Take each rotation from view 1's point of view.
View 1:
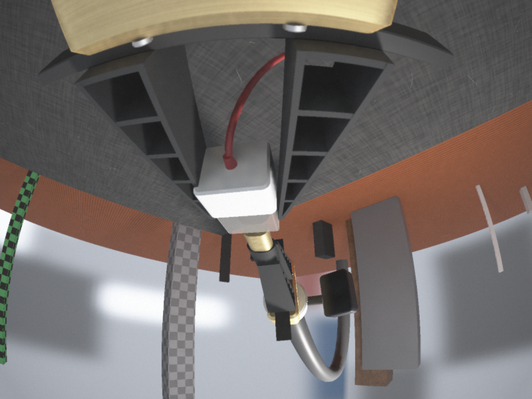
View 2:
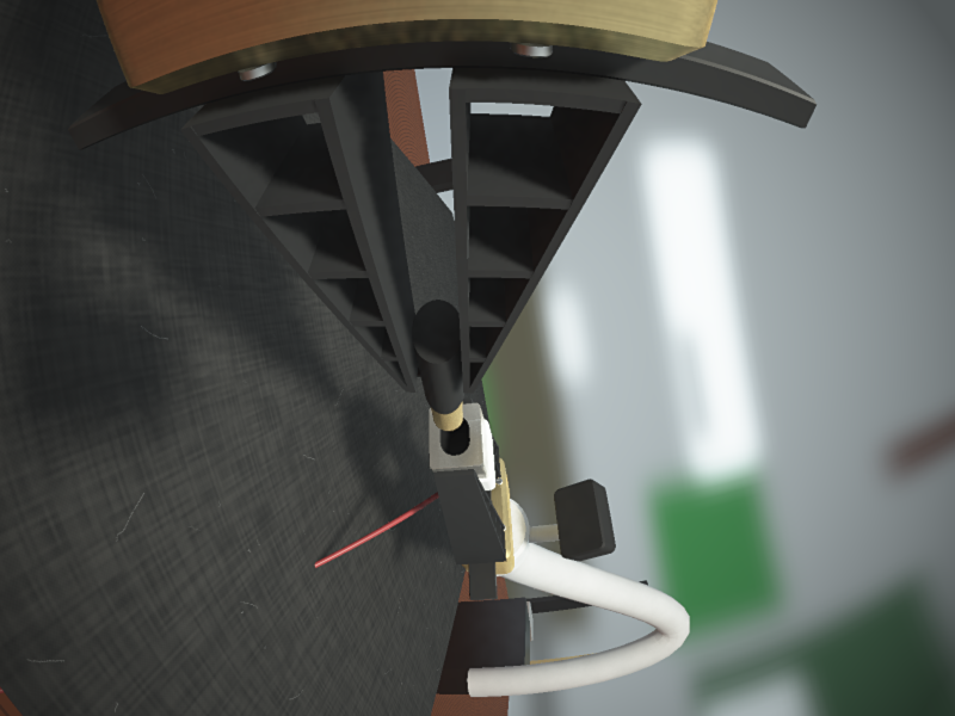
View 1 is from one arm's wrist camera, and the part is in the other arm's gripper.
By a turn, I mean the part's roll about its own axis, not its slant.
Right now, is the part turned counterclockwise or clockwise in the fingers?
Clockwise
